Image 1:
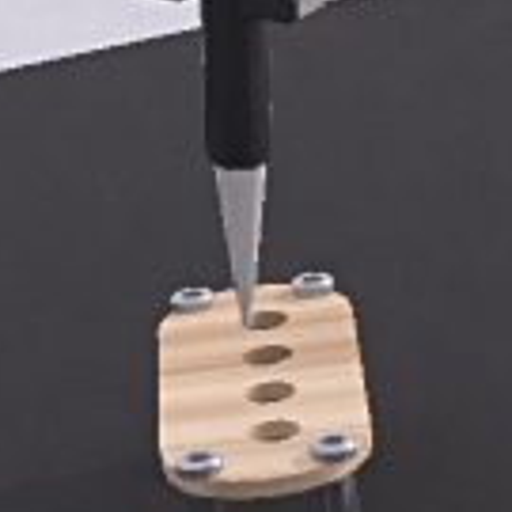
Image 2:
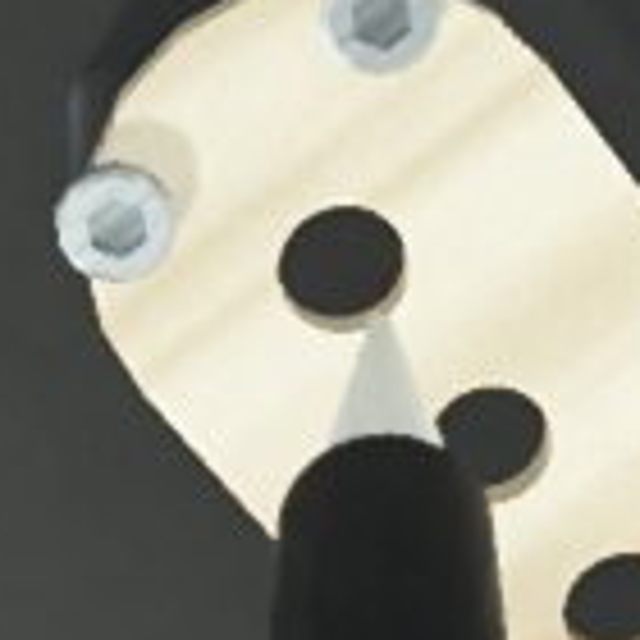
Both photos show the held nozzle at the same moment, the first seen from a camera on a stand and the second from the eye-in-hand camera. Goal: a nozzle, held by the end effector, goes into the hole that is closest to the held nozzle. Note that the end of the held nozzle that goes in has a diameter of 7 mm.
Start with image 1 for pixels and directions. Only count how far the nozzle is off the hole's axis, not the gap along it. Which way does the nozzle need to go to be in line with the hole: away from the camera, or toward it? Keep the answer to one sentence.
It needs to go away from the camera.

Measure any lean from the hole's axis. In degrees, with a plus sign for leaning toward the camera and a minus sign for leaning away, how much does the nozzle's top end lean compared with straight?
+4°

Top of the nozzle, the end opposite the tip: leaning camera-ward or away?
Camera-ward

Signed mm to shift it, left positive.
-2 mm

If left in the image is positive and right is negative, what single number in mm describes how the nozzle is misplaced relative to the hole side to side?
+2 mm

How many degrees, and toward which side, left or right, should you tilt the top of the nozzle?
5 degrees, left

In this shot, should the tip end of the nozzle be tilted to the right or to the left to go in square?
It should be tilted to the right.
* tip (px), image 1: (246, 323)
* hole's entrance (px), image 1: (273, 431)
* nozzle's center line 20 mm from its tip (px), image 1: (241, 187)
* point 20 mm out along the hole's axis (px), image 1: (256, 298)
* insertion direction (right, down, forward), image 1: [0.12, 0.89, 0.44]
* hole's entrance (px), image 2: (344, 270)
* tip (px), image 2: (381, 328)
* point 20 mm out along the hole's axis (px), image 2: (384, 398)
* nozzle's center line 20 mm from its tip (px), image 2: (384, 487)
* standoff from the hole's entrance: 17 mm
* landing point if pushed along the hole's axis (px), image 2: (345, 223)
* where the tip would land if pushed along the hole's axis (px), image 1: (261, 438)

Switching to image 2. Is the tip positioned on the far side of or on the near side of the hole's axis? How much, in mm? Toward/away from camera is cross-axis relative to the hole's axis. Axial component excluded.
3 mm to the near side

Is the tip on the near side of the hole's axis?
yes

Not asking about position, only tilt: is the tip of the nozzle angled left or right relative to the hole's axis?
right

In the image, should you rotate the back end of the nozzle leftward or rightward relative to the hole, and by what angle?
Rightward, 6°
